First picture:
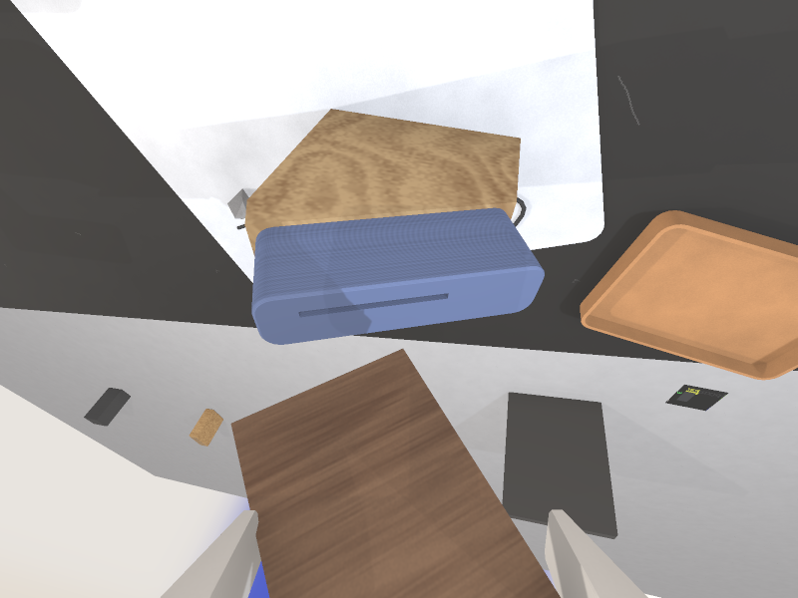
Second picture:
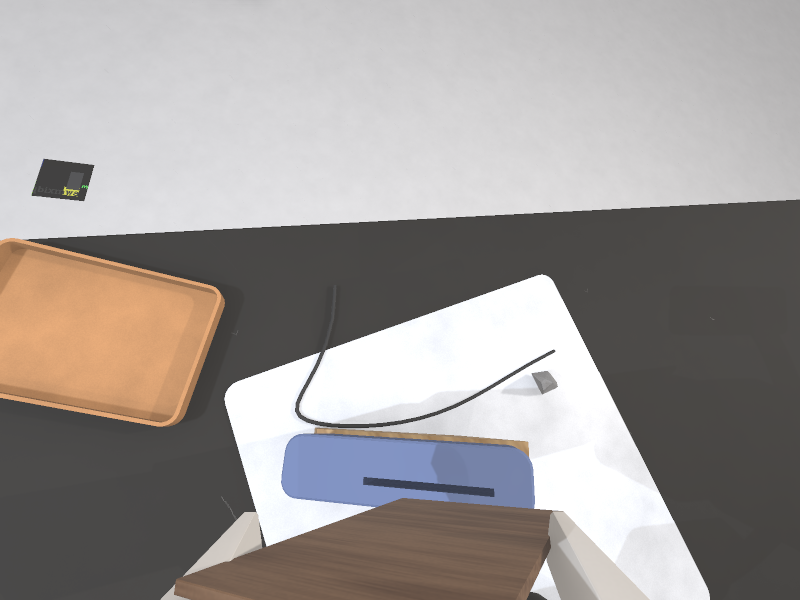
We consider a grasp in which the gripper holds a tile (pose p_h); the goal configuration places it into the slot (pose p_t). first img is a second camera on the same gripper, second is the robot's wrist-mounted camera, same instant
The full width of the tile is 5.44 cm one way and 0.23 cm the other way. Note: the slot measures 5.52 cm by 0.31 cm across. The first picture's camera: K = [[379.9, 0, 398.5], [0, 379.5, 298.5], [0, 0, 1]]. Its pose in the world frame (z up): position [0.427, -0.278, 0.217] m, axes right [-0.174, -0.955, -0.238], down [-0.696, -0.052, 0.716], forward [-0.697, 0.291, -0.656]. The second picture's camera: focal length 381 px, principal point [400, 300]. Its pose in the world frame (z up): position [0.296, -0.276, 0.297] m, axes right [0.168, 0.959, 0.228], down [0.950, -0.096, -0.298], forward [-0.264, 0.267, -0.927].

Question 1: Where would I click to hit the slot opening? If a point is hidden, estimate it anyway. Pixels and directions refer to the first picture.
[376, 304]
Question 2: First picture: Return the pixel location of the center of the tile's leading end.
[323, 384]
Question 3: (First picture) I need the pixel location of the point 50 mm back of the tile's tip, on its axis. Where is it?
[398, 560]
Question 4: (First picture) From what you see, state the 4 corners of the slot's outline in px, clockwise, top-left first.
[298, 311], [448, 293], [447, 298], [299, 317]
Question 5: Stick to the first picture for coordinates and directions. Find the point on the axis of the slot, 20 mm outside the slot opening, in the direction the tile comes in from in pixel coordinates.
[386, 349]
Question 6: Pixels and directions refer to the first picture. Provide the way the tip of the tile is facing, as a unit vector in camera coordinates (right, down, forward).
[-0.46, -0.65, 0.60]
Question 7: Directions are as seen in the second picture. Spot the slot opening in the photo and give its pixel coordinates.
[426, 486]
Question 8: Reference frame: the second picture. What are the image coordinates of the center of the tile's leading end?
[475, 507]
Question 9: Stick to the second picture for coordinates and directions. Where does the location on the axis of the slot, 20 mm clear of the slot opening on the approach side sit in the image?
[417, 493]
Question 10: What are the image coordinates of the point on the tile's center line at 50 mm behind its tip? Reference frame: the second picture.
[408, 549]
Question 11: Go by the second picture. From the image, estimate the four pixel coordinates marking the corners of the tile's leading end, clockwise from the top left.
[403, 497], [563, 511], [564, 519], [403, 504]
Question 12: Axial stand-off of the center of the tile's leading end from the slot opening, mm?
30 mm
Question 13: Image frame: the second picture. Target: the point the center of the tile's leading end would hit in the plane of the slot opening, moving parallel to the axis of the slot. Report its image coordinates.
[478, 494]
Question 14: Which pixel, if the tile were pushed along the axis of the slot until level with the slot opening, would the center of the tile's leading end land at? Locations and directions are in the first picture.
[316, 310]
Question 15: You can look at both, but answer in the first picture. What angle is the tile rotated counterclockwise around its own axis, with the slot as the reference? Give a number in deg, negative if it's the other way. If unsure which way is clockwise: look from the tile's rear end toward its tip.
3
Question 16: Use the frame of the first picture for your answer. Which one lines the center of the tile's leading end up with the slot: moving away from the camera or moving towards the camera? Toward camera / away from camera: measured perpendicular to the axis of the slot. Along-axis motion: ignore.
Away
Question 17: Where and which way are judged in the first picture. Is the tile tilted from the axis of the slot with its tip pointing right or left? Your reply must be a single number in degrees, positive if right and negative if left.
-15
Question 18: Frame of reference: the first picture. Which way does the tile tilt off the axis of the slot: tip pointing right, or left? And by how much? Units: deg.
Left, 15°
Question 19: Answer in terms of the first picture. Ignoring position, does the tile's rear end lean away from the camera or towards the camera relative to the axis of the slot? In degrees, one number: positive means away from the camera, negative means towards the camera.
-1
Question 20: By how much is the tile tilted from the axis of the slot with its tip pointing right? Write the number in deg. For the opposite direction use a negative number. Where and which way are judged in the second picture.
15
